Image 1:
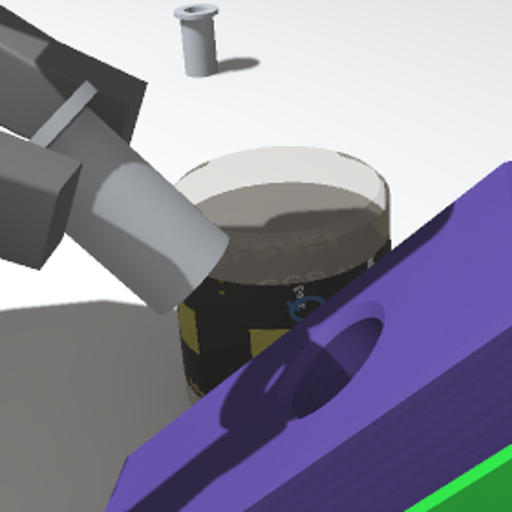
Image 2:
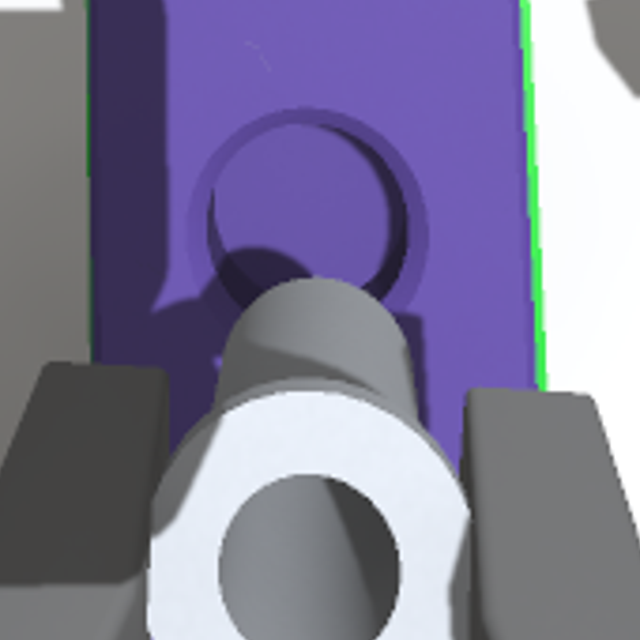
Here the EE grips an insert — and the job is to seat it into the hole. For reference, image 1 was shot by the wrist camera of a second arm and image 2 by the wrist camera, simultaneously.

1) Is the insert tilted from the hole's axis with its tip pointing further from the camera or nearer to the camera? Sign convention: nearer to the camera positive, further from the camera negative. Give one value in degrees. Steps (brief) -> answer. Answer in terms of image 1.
If it were straight, the insert would be seen about 78° from end-on
It's seen about 78° from end-on
Its back end leans 78 - 78 = 0°
So: 0
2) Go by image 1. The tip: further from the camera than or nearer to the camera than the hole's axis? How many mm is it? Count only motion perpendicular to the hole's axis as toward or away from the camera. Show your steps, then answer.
Image 1: tip at x=192, y=274, hole at x=328, y=359
Image 2: tip at x=316, y=378, hole at x=307, y=233
Let g be the gap along the axis, d the offset away from image 1's camera, and s the offset downward in image 1
s ≈ 4.0 mm
In image 1 it looks 21.9 mm out along the axis: 0.93 g + 0.37 d - 0.01 s = 21.9
In image 2 it looks 1.5 mm across the axis (right is positive): -0.81 d + 0.58 s = 1.5
Solving: g = 23.2 mm, d = 1.0 mm
So: Further, 1.0 mm
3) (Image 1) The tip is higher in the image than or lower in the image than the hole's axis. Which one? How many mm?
Lower, 4.0 mm
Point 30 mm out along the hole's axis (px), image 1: x=177, y=221
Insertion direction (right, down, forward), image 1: [0.71, 0.67, 0.22]
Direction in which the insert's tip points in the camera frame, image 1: [0.71, 0.67, 0.22]
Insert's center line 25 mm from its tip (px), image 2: x=310, y=538
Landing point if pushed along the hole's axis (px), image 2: x=320, y=279
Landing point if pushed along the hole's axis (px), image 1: x=308, y=378
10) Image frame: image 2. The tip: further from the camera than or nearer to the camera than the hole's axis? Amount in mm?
Further, 3.9 mm
